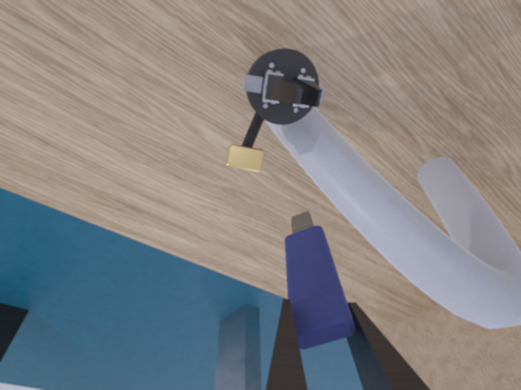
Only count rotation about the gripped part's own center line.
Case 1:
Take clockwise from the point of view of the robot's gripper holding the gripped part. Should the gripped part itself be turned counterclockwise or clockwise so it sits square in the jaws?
clockwise

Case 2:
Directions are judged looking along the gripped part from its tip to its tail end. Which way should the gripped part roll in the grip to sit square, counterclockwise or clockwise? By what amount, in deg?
counterclockwise, 27.8°

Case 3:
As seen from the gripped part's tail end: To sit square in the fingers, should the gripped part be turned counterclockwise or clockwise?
clockwise

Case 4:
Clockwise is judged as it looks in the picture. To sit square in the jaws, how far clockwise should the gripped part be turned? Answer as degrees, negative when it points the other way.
27.8

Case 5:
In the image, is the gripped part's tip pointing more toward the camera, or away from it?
away
